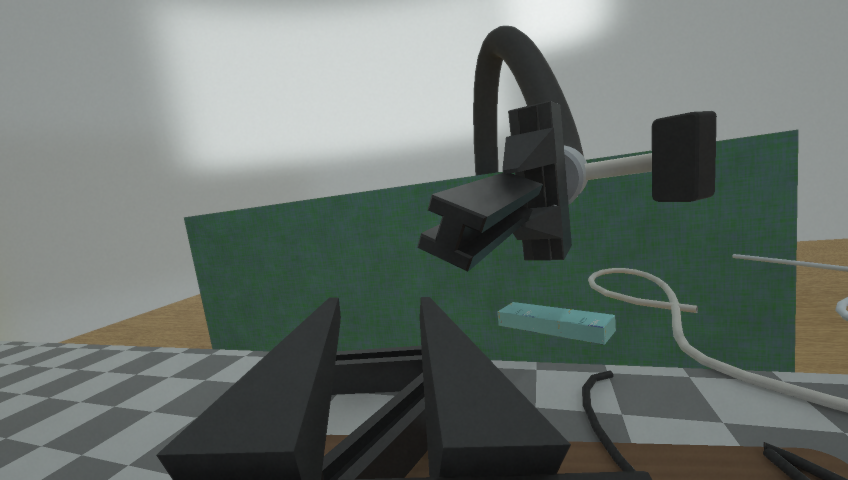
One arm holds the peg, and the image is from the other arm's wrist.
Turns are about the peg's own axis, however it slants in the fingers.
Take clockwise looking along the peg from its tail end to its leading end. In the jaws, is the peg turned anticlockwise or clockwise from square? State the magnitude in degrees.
anticlockwise, 27°
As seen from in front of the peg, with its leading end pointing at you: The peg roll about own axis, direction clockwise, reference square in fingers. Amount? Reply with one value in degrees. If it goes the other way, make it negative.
27
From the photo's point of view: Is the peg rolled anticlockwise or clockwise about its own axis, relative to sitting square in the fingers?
clockwise
